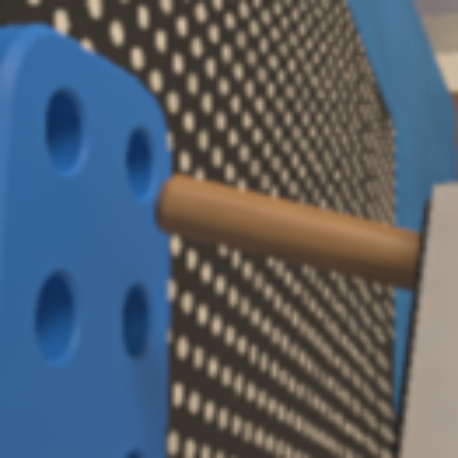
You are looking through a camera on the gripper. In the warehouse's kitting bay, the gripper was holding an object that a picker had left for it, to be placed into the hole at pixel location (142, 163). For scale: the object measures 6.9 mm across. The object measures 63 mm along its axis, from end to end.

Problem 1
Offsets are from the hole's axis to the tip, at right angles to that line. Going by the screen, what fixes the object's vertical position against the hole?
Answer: Bring it higher
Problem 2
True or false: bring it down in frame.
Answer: False
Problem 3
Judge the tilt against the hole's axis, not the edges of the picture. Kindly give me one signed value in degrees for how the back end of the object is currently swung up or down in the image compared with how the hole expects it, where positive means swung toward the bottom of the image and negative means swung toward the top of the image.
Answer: +18.2°
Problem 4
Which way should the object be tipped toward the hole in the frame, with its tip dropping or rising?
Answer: dropping
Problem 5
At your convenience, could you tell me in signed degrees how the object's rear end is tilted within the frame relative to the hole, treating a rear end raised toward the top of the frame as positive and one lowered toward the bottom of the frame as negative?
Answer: -18.2°
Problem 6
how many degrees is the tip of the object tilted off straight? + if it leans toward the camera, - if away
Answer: +9.2°
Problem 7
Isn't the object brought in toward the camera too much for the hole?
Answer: Yes
